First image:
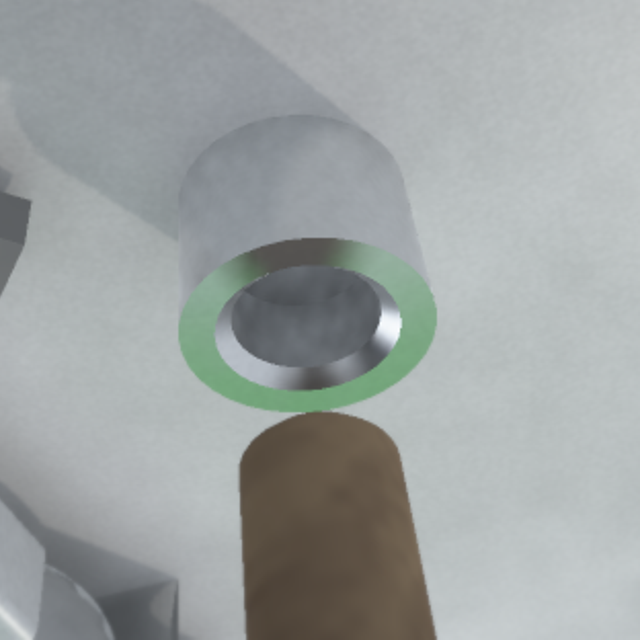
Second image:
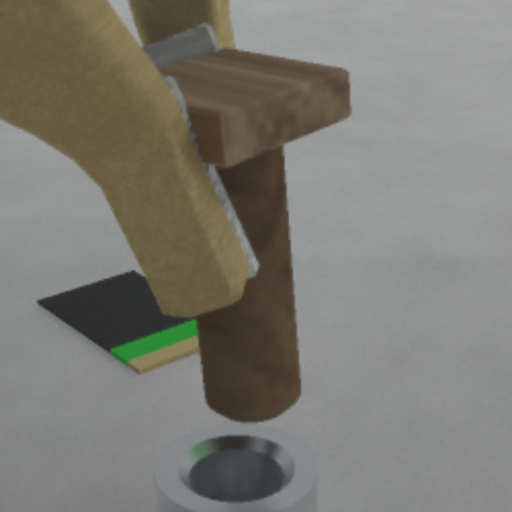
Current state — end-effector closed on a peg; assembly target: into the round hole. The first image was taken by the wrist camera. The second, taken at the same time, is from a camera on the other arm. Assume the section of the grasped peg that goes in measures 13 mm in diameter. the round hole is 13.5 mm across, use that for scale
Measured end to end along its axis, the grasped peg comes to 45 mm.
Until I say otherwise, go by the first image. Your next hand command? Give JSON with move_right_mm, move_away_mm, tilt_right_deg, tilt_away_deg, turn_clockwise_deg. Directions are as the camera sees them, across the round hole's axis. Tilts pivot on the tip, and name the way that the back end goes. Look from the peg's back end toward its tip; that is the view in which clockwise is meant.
{"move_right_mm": 0.4, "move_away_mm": -2.4, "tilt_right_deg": 0, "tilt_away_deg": 5, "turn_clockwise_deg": 0}
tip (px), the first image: (317, 453)
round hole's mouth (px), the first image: (307, 331)
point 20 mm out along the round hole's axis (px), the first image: (334, 542)
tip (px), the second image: (254, 402)
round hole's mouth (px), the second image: (236, 467)
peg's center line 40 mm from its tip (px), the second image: (227, 119)
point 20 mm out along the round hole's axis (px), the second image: (236, 341)
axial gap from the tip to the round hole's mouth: 11 mm
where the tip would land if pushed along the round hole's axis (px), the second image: (254, 468)
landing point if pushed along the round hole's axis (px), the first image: (305, 349)
